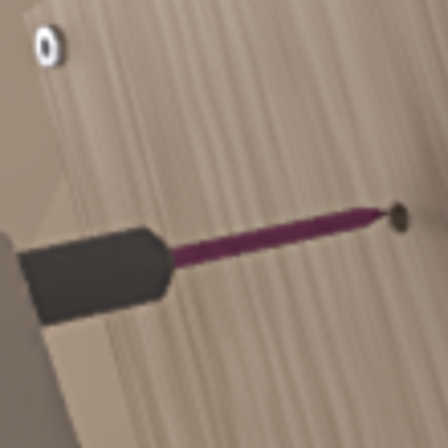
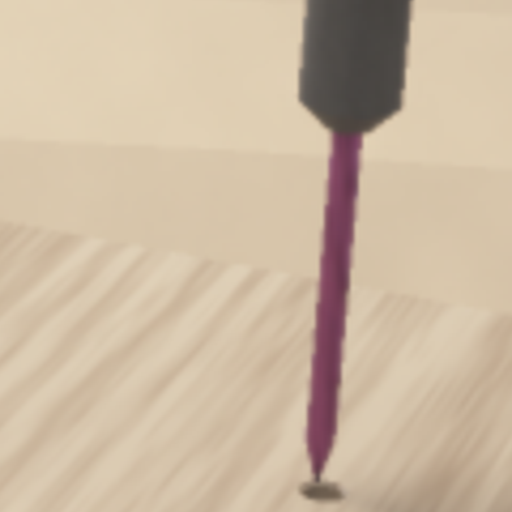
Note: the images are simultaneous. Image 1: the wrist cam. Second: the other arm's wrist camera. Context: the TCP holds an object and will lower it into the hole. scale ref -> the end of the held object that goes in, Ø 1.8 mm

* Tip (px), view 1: (389, 211)
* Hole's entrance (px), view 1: (397, 218)
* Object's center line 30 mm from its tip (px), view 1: (82, 278)
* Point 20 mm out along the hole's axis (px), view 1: (198, 262)
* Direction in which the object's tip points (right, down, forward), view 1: [0.88, -0.15, 0.46]
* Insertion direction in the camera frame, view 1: [0.88, -0.15, 0.46]
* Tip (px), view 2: (316, 481)
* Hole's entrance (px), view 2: (323, 491)
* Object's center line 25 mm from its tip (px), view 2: (351, 82)
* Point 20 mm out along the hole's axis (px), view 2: (351, 174)
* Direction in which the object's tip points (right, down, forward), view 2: [-0.10, 0.89, 0.45]
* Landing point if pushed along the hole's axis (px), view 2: (316, 484)
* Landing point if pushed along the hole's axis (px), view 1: (390, 211)
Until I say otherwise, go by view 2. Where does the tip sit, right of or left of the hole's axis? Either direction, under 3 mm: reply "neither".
neither
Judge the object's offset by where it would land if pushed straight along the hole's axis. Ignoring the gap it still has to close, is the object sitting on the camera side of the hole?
No
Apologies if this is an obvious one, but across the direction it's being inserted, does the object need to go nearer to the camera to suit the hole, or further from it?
nearer
